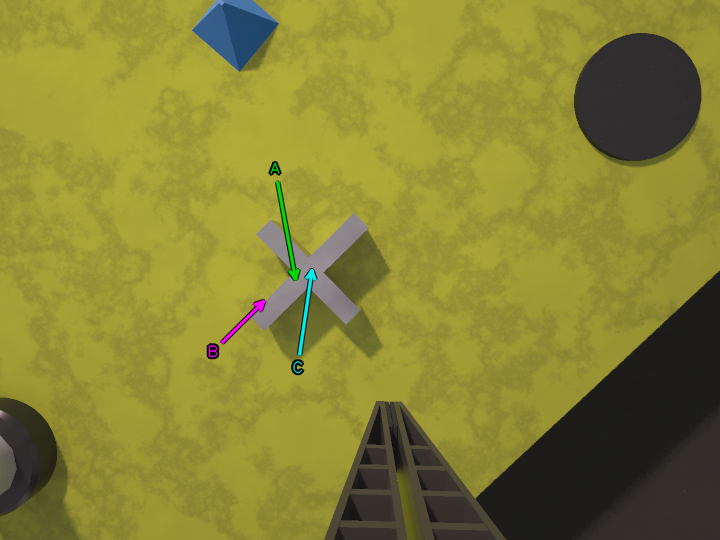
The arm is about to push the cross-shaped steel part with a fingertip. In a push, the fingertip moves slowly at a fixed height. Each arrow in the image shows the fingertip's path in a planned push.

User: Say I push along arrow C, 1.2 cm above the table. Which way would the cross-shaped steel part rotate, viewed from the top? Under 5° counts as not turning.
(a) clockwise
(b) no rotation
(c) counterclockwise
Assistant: b
